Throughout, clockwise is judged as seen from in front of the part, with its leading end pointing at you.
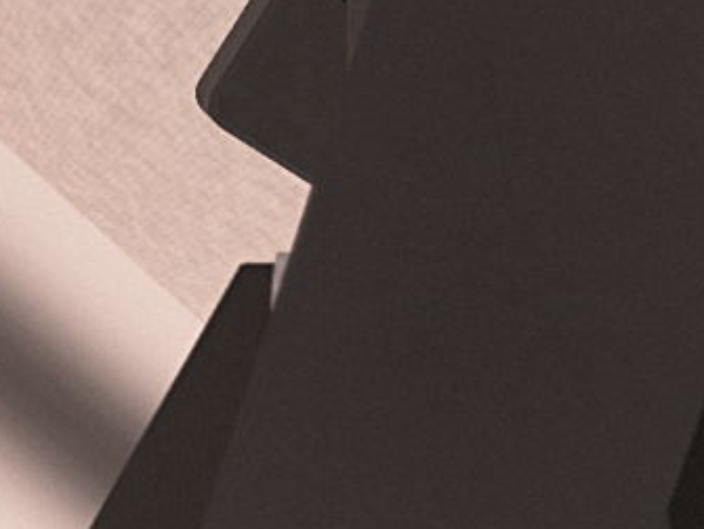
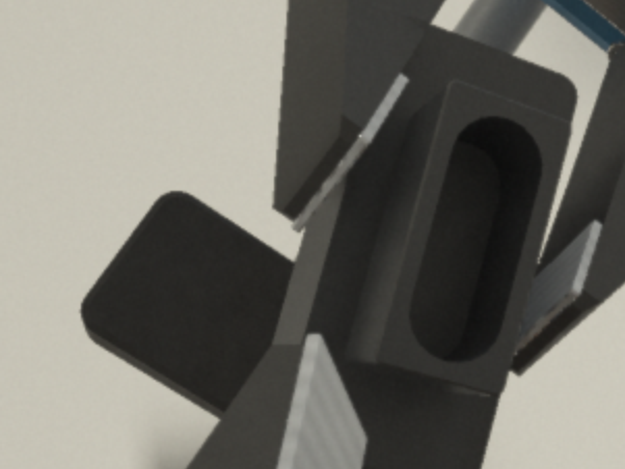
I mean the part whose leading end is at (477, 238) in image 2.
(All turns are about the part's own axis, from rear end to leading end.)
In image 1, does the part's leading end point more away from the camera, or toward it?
Away
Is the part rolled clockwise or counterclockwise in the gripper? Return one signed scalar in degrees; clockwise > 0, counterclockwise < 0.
-18
